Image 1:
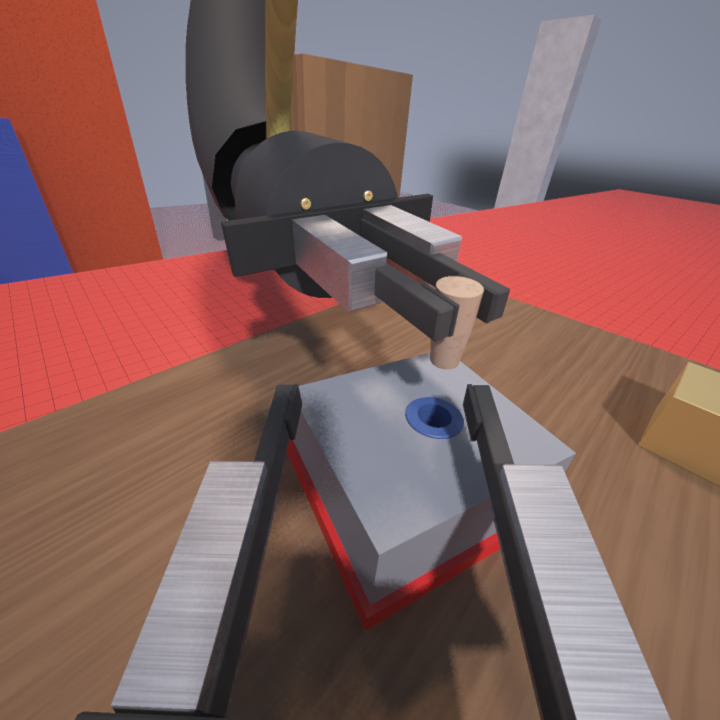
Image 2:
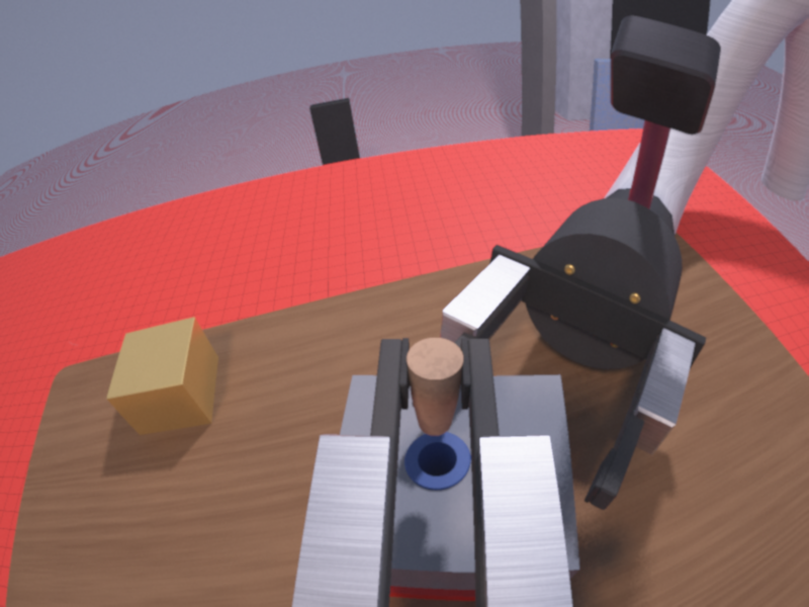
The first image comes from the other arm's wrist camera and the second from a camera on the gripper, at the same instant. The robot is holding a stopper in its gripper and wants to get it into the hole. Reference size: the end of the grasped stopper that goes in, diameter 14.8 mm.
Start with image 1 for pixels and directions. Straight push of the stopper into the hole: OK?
No. Swing the stopper's rear end 5° away from the camera, pivoting on its lower end. Shift the stopper 1.2 mm right. Then push it straight in.
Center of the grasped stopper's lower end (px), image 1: (444, 360)
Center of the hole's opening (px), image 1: (434, 415)
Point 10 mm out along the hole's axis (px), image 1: (438, 397)
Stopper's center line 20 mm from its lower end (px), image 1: (453, 316)
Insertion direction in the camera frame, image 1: [-0.06, 0.83, 0.56]
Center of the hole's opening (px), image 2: (437, 458)
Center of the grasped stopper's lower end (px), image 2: (434, 421)
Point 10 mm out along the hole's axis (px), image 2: (435, 446)
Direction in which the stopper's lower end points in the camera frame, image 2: [0.03, 0.75, 0.67]
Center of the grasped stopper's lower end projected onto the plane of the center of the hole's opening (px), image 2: (439, 460)
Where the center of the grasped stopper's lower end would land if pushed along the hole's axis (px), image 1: (431, 415)
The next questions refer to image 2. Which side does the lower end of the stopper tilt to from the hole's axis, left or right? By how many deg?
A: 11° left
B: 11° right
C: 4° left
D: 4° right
C
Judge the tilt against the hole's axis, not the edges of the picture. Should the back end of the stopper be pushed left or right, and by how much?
Left, 4°
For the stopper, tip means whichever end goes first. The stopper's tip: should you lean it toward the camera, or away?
away
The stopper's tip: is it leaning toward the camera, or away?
toward
